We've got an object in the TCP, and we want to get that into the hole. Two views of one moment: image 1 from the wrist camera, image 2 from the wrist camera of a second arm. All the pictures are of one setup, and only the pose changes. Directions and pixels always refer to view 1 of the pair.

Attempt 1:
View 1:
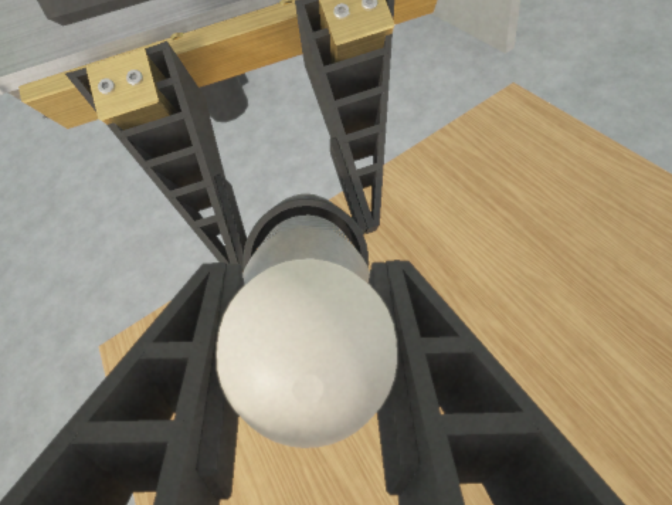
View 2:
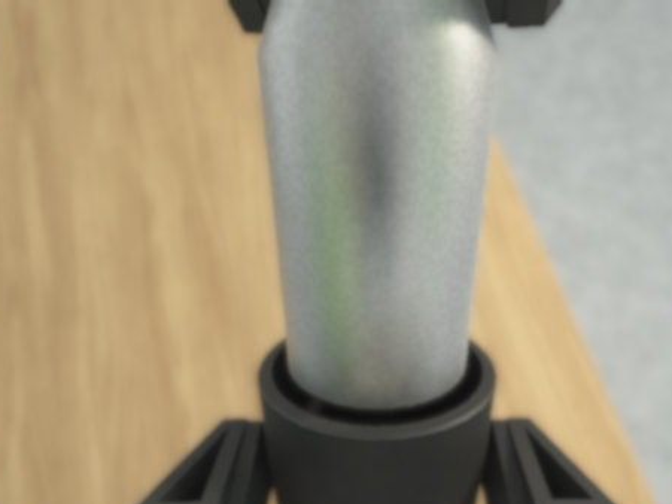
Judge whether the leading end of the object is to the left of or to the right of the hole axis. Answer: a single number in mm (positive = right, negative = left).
0.1
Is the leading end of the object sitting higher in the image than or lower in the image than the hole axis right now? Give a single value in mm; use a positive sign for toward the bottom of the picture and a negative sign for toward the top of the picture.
0.0
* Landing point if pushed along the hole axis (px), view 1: [306, 261]
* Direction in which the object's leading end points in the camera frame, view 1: [-0.02, -0.08, 1.00]

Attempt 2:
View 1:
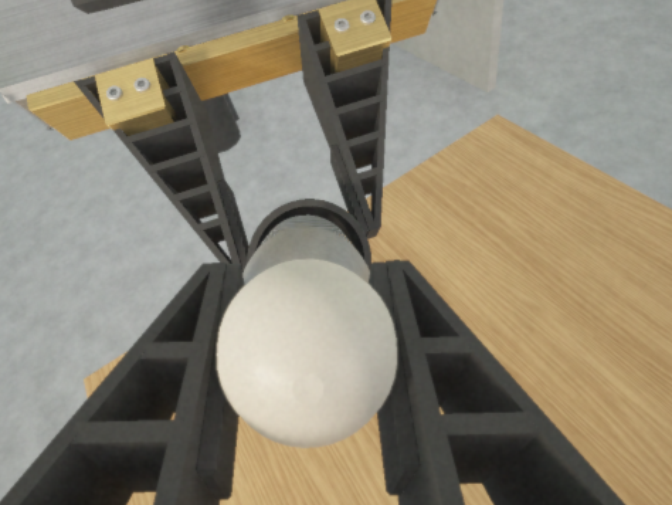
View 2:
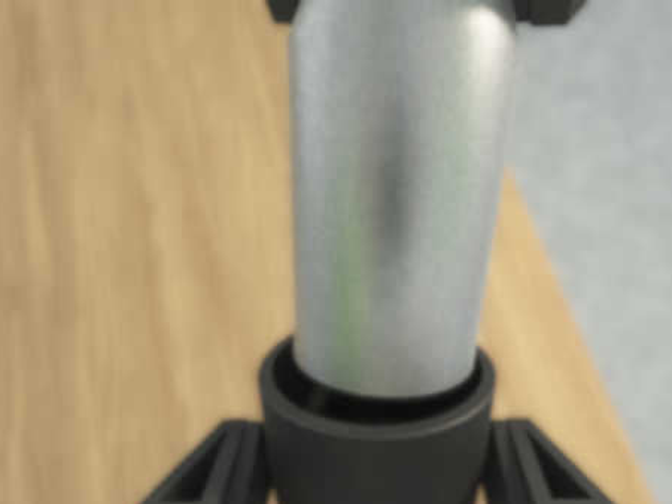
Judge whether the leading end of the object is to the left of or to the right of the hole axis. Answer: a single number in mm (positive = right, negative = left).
-0.9
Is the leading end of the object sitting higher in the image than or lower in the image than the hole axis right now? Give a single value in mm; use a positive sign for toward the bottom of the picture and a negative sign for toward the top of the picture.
0.0
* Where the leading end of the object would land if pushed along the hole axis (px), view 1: [306, 261]
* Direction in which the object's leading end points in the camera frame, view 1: [-0.02, -0.08, 1.00]

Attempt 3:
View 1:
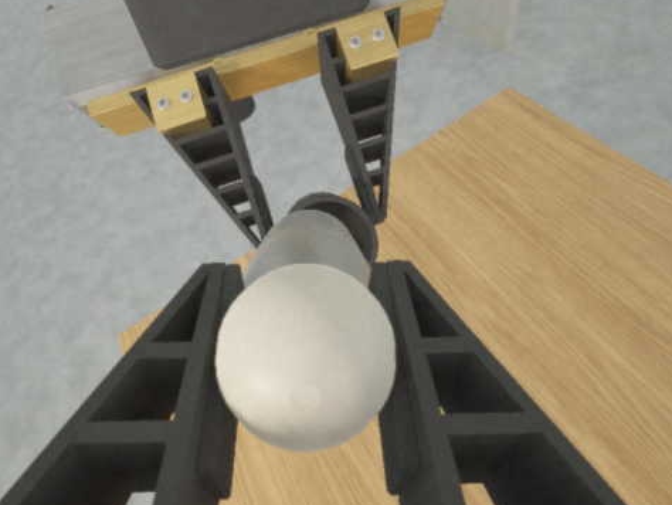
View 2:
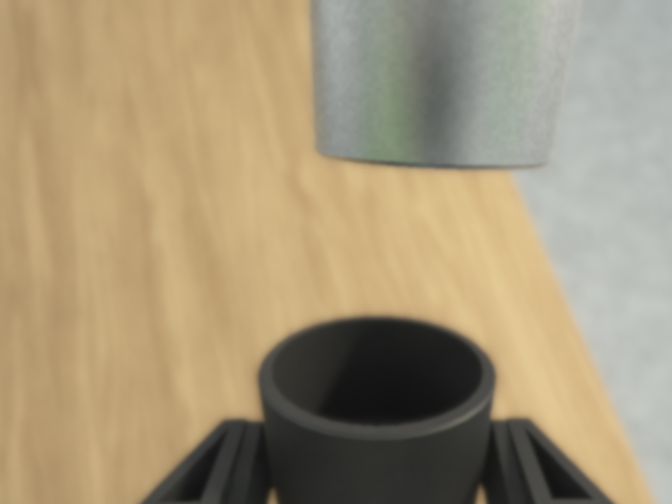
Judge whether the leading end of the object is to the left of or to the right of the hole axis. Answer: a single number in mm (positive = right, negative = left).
-6.2
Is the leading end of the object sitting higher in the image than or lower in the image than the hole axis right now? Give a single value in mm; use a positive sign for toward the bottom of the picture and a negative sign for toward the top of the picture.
-1.4
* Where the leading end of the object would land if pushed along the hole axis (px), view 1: [308, 242]
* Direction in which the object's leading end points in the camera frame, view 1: [-0.01, -0.11, 0.99]

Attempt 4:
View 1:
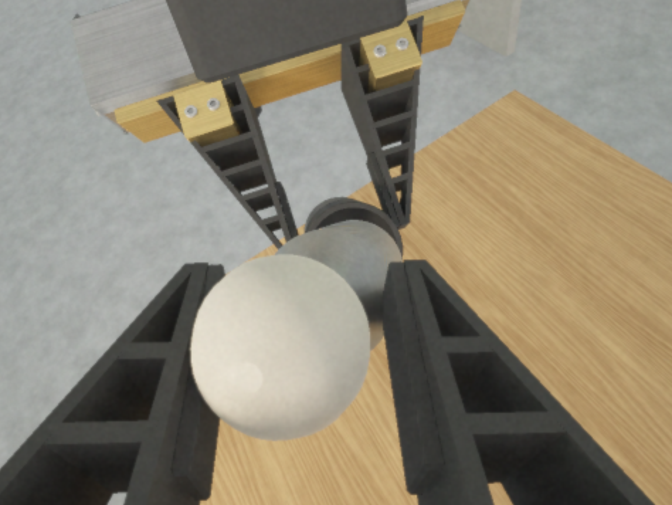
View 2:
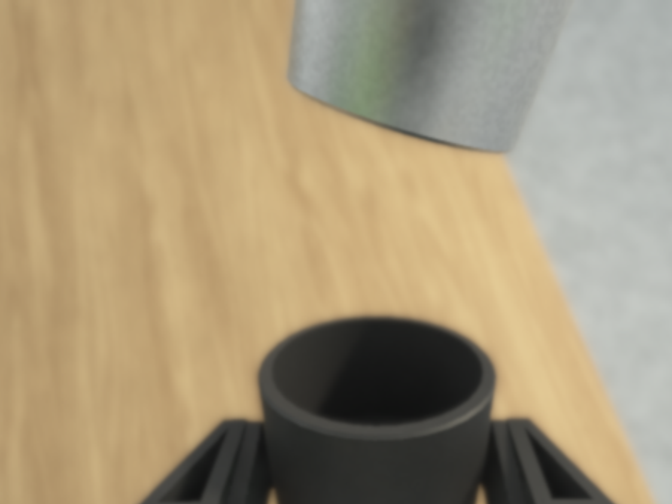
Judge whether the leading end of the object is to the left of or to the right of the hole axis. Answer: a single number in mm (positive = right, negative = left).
-2.9
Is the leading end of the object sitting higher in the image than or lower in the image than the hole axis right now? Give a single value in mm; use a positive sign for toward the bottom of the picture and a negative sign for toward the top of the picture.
-0.8
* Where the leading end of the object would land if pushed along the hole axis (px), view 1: [344, 249]
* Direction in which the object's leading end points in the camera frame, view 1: [0.24, -0.05, 0.97]
